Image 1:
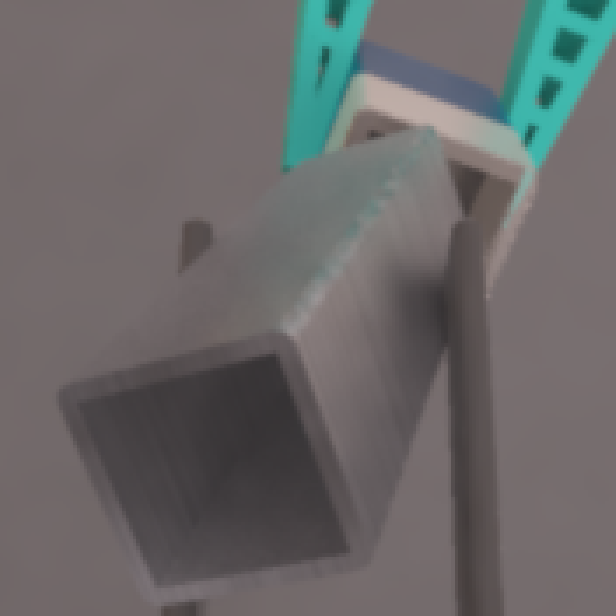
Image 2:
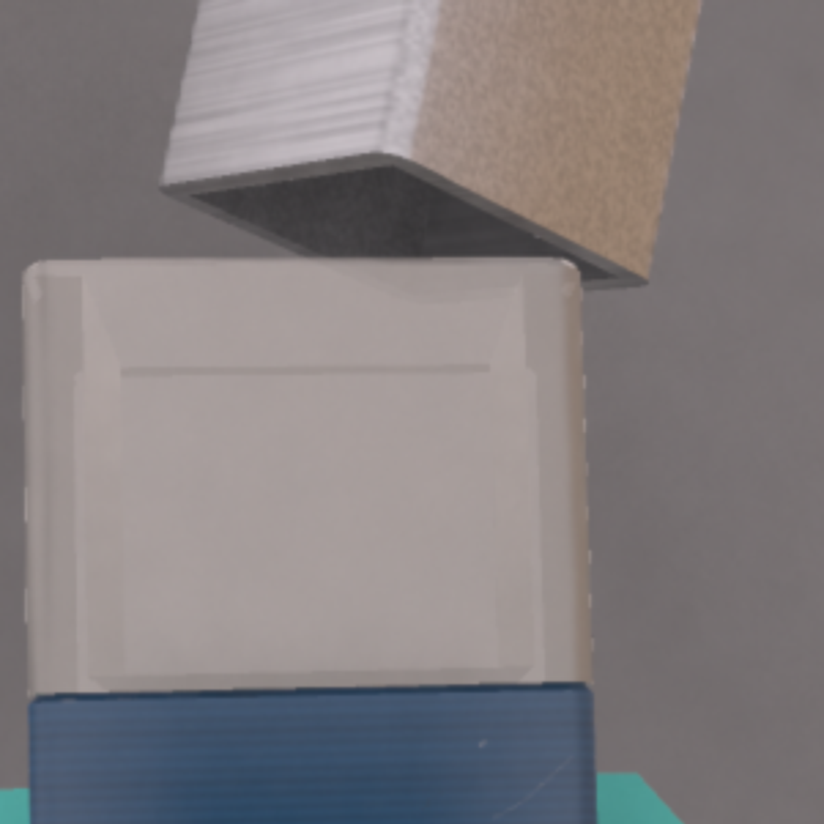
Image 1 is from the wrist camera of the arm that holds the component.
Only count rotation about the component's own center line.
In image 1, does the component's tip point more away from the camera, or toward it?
away

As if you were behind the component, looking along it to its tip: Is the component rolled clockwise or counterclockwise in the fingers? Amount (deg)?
counterclockwise, 19.1 degrees
